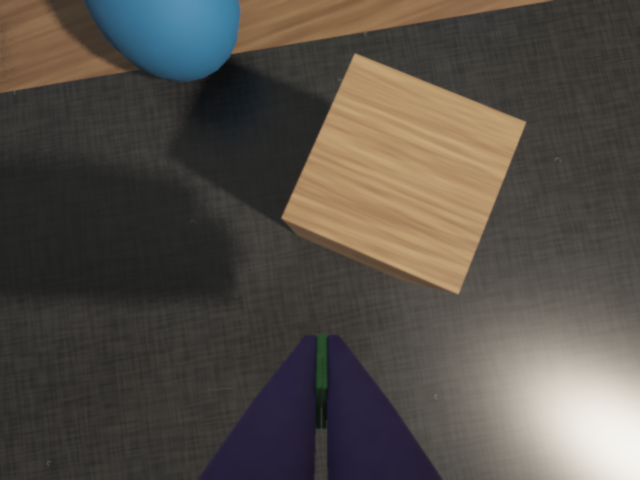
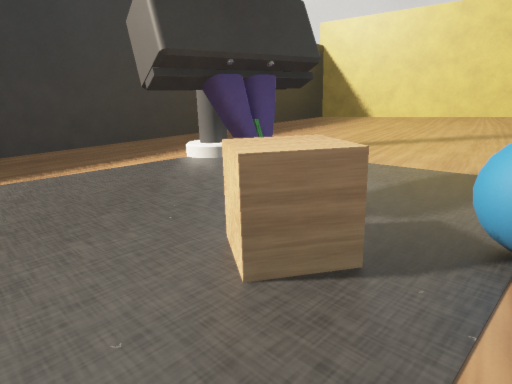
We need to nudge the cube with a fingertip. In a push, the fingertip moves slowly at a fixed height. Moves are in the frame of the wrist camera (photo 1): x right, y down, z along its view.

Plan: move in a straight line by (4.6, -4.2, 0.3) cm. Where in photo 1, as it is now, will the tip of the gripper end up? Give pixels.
(444, 237)

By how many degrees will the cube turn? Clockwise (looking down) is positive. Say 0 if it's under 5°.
-32

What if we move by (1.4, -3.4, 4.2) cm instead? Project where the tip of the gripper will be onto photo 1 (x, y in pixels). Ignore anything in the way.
(349, 254)

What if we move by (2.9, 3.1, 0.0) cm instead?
(400, 436)
